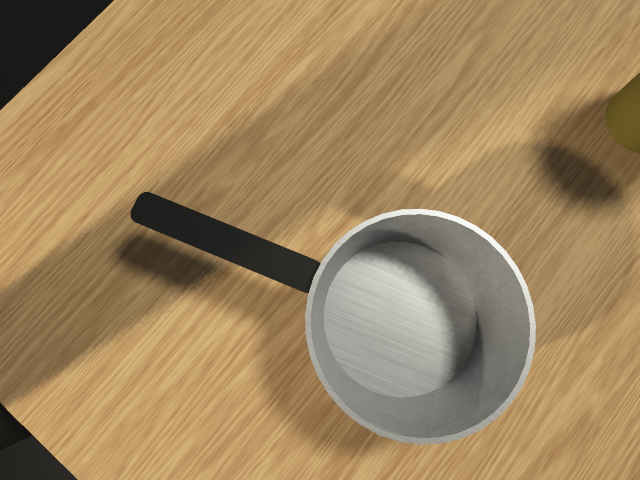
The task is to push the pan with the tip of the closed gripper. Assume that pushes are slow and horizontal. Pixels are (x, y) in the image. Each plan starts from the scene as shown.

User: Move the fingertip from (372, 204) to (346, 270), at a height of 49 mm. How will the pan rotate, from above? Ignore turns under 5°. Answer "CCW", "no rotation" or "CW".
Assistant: CCW

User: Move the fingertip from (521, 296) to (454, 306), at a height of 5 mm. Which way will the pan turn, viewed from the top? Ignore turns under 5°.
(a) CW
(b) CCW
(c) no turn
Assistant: c

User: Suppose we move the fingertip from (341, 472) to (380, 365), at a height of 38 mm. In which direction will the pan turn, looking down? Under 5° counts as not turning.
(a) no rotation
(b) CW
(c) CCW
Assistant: a
